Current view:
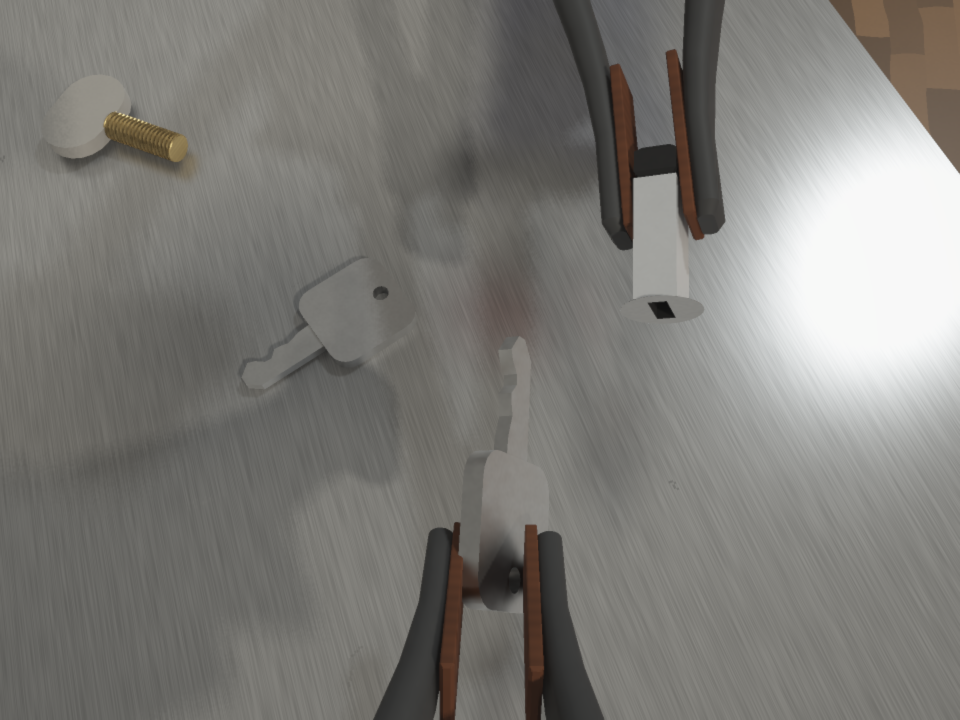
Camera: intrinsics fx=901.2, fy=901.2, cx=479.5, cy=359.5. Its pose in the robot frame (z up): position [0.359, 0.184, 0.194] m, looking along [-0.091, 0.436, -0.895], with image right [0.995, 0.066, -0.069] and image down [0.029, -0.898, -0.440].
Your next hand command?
Roll the held component 7° clockwise, as seen from its back end. Move the held component 23.8 mm right and 1.8 mm towards the camera. Then guide it straight in.

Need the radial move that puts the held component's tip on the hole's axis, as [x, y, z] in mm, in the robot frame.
[23.7, -0.4, 2.5]

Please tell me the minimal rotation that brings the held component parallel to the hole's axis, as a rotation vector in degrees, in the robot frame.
[0, 0, 0]

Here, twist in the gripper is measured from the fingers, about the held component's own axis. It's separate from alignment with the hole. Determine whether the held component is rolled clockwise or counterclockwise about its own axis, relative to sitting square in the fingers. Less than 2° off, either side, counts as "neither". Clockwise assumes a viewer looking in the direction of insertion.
counterclockwise

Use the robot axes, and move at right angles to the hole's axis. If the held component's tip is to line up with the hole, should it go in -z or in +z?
+z

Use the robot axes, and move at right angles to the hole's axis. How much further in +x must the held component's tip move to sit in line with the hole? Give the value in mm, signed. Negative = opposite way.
23.7

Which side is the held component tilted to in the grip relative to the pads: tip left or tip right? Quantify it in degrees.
right, 1°

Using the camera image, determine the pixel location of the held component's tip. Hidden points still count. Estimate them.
(515, 338)

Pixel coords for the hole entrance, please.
(661, 310)

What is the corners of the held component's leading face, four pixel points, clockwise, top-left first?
(506, 337), (519, 335), (525, 339), (512, 341)

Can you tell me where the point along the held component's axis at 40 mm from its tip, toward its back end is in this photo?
(504, 585)

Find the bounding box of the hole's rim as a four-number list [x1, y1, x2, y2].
[647, 300, 675, 318]

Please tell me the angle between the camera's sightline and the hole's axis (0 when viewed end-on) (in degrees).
70°

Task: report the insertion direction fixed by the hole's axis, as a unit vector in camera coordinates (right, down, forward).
[0.05, -0.96, 0.28]

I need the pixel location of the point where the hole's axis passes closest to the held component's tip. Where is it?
(661, 337)

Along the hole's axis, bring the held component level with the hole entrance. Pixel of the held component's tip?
(516, 311)

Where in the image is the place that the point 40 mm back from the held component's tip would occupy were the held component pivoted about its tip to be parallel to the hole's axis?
(504, 585)
